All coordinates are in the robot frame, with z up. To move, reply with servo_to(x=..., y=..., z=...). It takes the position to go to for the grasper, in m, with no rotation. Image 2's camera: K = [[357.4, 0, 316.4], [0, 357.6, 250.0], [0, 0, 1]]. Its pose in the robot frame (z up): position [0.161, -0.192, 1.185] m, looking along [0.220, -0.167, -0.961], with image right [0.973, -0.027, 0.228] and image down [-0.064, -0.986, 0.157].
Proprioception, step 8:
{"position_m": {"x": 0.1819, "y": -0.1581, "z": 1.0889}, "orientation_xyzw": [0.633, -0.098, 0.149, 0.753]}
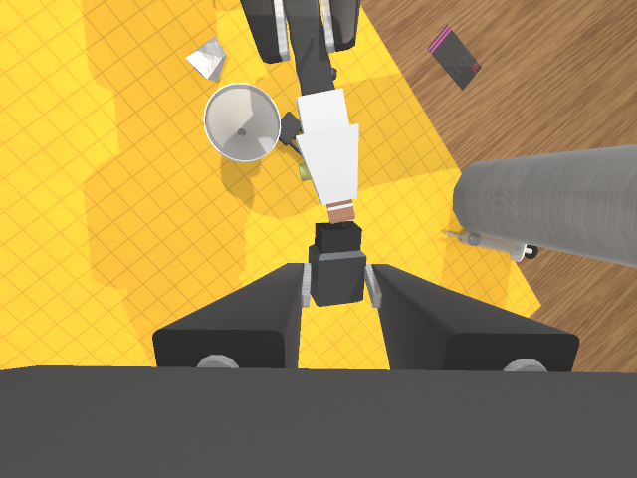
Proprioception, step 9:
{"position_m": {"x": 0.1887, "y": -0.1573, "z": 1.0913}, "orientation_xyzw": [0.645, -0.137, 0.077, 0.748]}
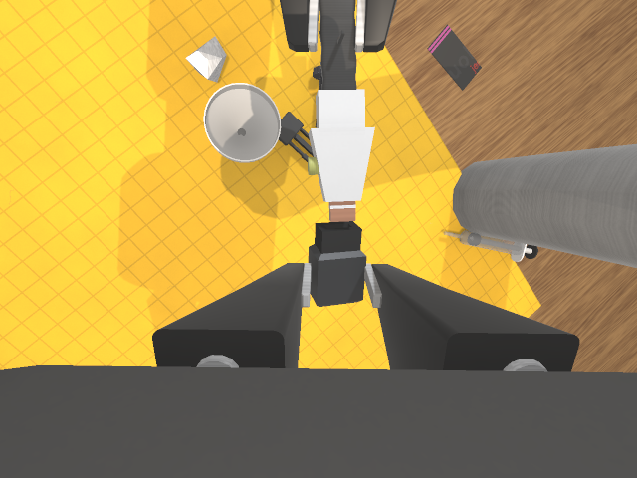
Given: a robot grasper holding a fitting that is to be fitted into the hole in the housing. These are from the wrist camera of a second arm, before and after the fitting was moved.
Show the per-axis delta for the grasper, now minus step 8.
{"x": 0.0068, "y": 0.0008, "z": 0.0024}

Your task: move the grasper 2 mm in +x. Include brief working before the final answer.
Now at {"x": 0.1887, "y": -0.1573, "z": 1.0913}
Move by {"x": 0.0020, "y": 0.0000, "z": 0.0000}
x: 0.1887 + 0.0020 = 0.1907
y: -0.1573 + 0.0000 = -0.1573
z: 1.0913 + 0.0000 = 1.0913
Final answer: servo_to(x=0.1907, y=-0.1573, z=1.0913)

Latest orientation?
[0.645, -0.137, 0.077, 0.748]
